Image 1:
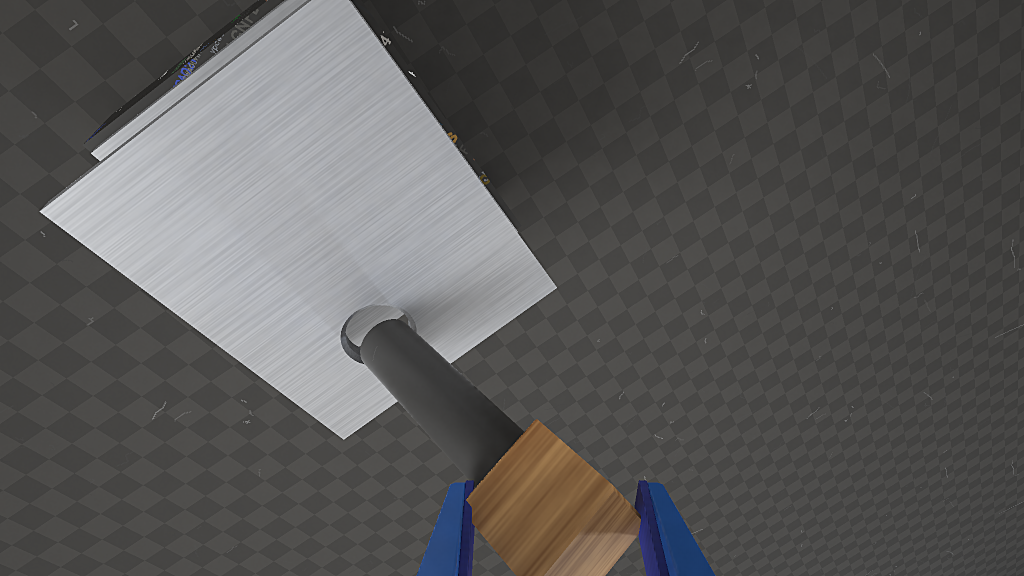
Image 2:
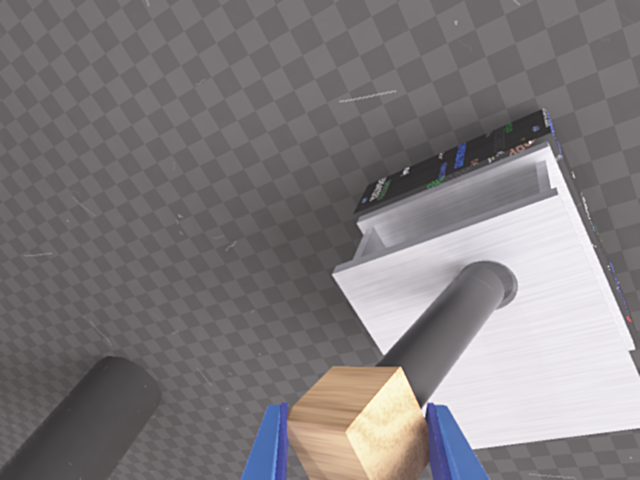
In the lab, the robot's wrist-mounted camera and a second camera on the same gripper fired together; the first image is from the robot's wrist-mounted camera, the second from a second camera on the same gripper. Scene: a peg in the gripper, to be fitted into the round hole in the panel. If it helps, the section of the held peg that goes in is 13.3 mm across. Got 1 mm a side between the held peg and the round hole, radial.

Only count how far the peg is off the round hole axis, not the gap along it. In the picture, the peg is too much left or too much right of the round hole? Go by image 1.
Too much right
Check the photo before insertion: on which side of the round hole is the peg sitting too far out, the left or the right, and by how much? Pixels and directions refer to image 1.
The right, 1.2 mm
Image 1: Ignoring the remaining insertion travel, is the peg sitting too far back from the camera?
Yes.
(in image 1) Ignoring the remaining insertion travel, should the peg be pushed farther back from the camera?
No.
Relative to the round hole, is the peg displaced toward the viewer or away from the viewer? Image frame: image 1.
Away from the viewer
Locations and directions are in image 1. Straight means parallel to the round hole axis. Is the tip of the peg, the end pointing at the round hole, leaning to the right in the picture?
No
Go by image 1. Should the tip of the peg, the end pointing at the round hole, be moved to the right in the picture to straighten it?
Yes
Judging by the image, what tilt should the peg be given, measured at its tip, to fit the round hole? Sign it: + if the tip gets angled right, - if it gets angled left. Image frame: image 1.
20.7°
